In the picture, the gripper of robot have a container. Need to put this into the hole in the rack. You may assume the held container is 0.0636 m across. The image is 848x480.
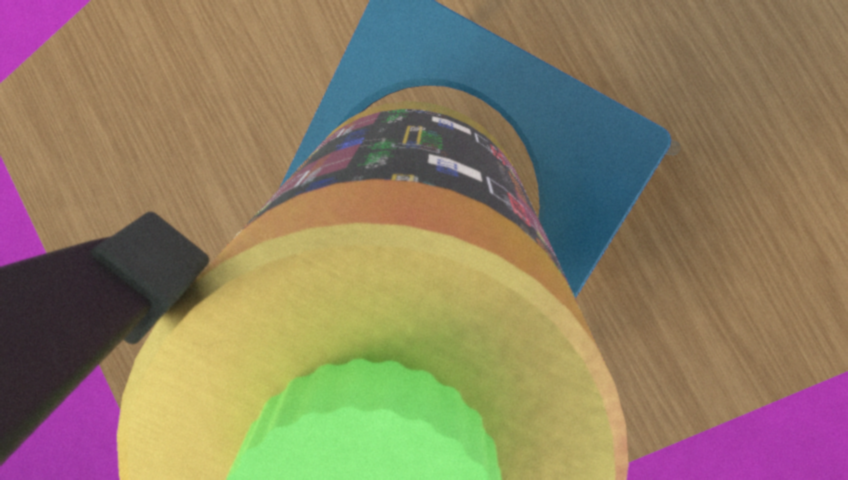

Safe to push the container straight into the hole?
No. Tilt the container's rear end 13° up in the image and 20° away from the camera, pivoting on its leading end. Then guide it straight in.

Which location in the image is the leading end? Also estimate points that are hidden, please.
(411, 213)

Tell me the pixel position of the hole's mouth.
(422, 204)

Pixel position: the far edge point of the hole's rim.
(320, 217)

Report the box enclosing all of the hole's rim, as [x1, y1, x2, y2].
[320, 85, 537, 321]

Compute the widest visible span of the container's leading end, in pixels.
209

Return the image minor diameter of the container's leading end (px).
202

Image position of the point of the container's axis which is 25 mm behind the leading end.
(407, 236)

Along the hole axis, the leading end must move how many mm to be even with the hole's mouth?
12.2 mm

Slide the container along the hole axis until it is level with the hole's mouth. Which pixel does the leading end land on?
(427, 211)

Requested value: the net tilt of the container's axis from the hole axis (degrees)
24

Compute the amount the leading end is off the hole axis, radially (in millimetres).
2.5
